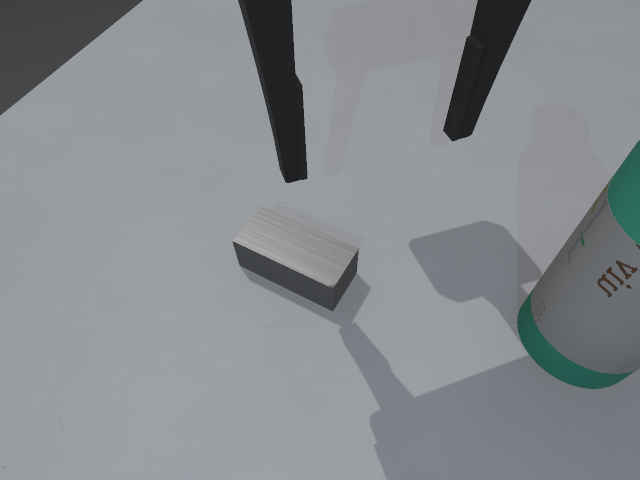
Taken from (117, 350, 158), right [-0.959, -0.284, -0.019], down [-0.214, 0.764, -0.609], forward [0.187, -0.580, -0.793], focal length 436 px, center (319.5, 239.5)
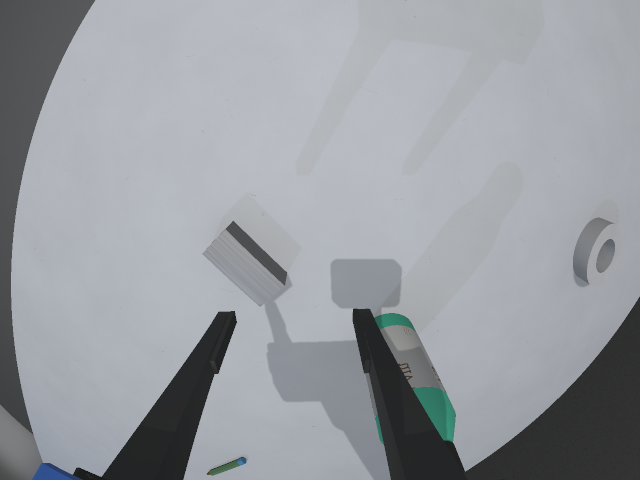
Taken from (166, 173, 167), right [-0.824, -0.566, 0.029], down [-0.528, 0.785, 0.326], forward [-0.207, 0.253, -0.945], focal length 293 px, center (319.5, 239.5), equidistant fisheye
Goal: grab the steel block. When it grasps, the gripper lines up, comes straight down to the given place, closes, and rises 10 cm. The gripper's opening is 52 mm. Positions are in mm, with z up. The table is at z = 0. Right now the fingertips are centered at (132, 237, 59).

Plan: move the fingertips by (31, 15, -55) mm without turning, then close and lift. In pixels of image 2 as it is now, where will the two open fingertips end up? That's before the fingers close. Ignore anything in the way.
(203, 258) and (284, 256)

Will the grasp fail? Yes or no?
No
